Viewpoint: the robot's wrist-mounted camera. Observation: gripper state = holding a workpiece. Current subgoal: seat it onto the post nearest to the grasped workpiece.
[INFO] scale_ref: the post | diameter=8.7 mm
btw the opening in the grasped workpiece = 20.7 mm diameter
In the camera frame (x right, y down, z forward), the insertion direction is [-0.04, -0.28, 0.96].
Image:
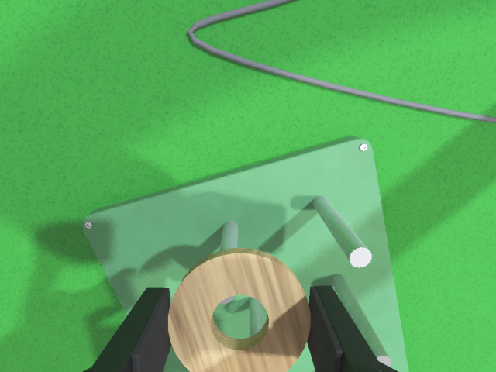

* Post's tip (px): (223, 294)
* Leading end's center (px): (240, 313)
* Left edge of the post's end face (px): (212, 294)
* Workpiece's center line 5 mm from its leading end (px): (240, 320)
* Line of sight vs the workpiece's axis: 29°
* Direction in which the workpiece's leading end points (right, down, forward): [-0.04, -0.09, 1.00]
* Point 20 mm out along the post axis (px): (219, 334)
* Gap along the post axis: 6 mm
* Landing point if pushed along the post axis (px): (240, 302)
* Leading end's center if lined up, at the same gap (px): (222, 304)

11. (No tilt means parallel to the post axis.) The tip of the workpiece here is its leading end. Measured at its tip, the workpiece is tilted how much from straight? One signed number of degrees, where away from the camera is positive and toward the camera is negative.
+12°

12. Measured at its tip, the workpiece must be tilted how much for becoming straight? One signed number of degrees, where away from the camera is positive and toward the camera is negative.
-12°

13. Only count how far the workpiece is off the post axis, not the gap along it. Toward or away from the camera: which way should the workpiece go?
Toward the camera

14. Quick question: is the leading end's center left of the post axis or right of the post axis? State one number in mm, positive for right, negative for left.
7
